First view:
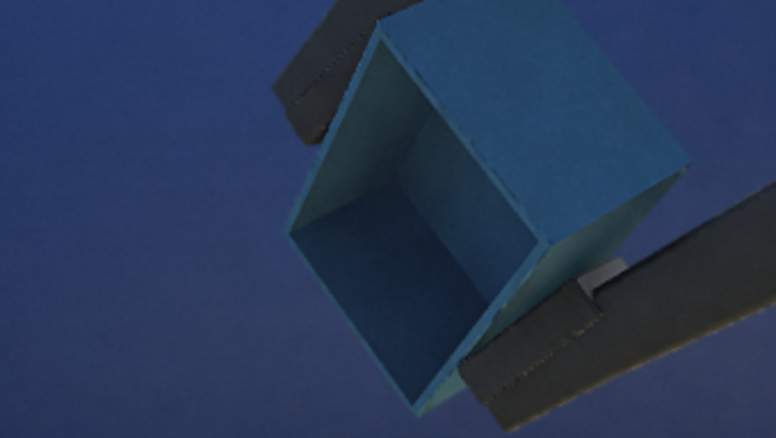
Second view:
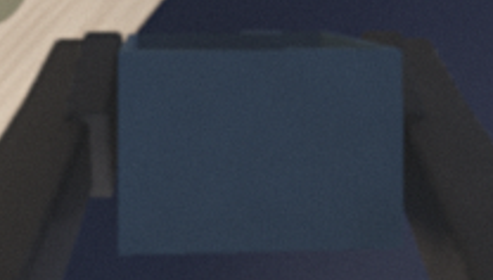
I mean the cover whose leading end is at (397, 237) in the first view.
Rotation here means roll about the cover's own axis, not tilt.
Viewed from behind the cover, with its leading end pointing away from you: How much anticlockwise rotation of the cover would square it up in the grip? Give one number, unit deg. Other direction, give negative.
4.3
